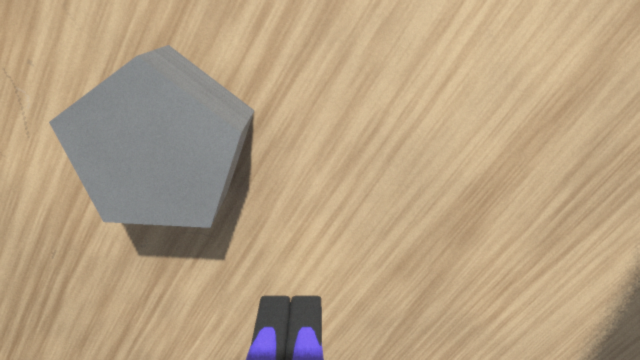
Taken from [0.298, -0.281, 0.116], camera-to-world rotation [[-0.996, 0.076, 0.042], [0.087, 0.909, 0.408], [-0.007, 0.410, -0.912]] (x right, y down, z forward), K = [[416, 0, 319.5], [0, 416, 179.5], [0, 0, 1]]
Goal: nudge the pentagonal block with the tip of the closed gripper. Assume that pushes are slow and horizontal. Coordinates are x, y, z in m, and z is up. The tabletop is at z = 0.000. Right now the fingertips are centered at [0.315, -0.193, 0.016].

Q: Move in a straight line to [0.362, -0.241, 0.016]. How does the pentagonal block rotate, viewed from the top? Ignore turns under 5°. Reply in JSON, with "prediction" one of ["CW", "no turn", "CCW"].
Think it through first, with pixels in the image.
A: The push goes from [291, 311] to [95, 180].
In the image, it goes mostly left.
The center of mass is at [163, 142]. Projected to the push's height, it's at [156, 149].
The push's line passes below the center of mass.
Pushing left, below the center of mass, turns it clockwise.
Answer: {"prediction": "CW"}

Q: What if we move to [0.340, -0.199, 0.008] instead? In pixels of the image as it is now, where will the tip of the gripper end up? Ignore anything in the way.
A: [215, 285]
